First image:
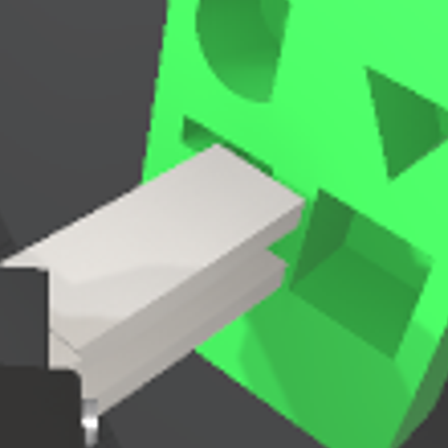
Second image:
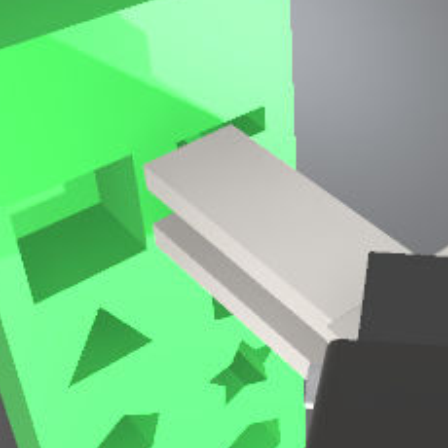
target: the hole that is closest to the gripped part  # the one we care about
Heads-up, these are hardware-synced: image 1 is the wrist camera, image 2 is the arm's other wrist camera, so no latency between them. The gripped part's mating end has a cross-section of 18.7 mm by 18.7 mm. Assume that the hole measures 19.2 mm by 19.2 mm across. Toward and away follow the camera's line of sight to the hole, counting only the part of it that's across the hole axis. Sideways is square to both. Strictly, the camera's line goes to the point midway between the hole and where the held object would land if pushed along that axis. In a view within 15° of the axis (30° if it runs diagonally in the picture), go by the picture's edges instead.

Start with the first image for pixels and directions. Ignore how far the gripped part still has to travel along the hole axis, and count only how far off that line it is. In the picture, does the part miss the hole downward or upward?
It misses downward in the picture.
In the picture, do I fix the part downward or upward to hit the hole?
Fix it upward in the picture.
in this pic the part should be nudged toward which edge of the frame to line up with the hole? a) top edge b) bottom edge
a
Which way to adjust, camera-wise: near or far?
Far.
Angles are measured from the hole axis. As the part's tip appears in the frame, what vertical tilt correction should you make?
Tip tilted up
